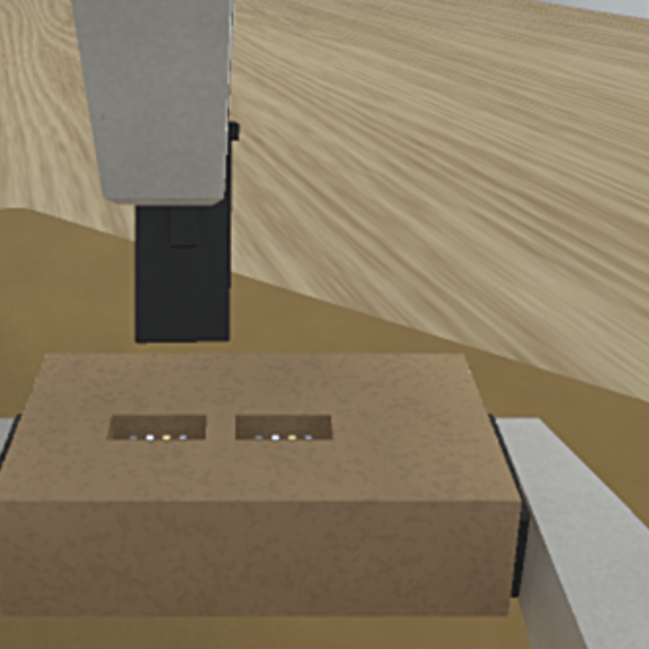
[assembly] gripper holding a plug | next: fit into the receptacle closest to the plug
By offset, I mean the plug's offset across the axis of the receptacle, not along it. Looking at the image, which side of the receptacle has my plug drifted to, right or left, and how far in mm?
Right, 3 mm
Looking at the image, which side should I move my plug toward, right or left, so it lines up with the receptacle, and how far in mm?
Left, 3 mm
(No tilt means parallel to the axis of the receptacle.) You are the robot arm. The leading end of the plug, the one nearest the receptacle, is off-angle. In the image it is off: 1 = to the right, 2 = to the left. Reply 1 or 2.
2
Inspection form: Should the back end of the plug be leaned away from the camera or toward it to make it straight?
The back end should be leaned 13° toward the camera.
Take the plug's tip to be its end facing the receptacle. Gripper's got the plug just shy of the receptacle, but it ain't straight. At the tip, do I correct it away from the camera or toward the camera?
Away
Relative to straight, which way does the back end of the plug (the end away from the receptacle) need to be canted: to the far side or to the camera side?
Camera side
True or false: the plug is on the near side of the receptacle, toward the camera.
False
